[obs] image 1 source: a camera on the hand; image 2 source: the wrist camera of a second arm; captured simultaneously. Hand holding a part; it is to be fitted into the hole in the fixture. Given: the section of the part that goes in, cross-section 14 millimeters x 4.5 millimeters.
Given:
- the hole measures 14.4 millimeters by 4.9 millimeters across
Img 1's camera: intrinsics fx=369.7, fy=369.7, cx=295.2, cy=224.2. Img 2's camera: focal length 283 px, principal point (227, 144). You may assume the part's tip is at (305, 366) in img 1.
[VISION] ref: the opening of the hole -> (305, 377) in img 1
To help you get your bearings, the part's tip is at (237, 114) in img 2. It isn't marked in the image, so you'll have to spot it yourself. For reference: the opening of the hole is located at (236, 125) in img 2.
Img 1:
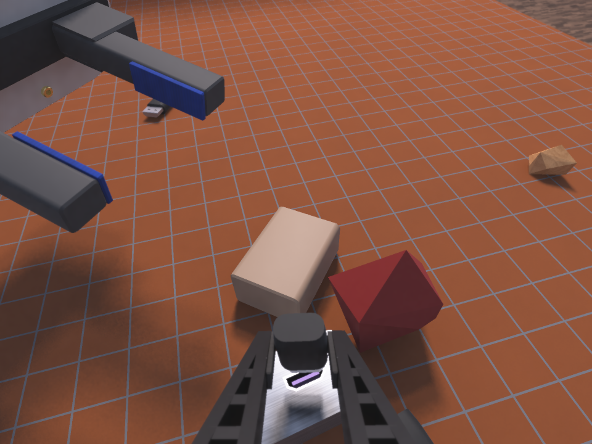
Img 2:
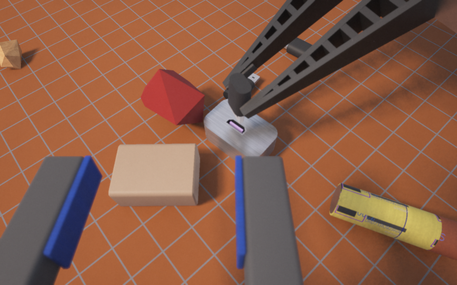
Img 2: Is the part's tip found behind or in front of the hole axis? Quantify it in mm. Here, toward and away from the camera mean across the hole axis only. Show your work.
Img 2: tip at (237, 114), hole at (236, 125)
Img 1: tip at (305, 366), hole at (305, 377)
Let g be the gap along the axis, d the offset away from img 2's camera, and s the offset to the right in img 2
s ≈ 0.7 mm
In img 2 it looks 7.1 mm out along the axis: 0.56 g + 0.83 d = 7.1
In img 1 it looks 3.5 mm out along the axis: 0.35 g - 0.46 d - 0.82 s = 3.5
Solving: g = 12.1 mm, d = 0.4 mm
So: 0.4 mm behind
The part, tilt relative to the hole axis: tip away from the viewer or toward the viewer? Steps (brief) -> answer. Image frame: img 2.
Tip at (237, 114)
30 mm back along its center line: (240, 84)
If it were straight, that would be at (238, 82)
The difference has a component of 1.4 px toward the viewer
At about 1.36 px/mm, that's 1.4 / 1.36 = 1.0 mm
Its top leans asin(1.0 / 30) = 2° that way, so its tip points away from the viewer
So: Away
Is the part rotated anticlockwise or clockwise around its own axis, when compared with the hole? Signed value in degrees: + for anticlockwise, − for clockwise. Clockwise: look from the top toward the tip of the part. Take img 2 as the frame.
-23
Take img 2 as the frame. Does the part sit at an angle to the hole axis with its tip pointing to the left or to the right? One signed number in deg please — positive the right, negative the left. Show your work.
Tip at (237, 114)
30 mm back along its center line: (240, 84)
If it were straight, that would be at (238, 82)
The difference has a component of 2.1 px to the right
At about 1.8 px/mm, that's 2.1 / 1.8 = 1.2 mm
Its top leans asin(1.2 / 30) = 2° that way, so its tip points to the left
So: -2
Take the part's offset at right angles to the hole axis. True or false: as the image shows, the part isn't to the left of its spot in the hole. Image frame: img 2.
True
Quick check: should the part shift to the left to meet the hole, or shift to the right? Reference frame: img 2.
It should shift to the left.
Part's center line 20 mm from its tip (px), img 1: (301, 342)
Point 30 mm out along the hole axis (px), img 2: (236, 97)
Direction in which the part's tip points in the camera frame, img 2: [-0.02, 0.47, 0.88]
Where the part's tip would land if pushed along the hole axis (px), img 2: (237, 124)
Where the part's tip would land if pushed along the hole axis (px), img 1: (306, 379)
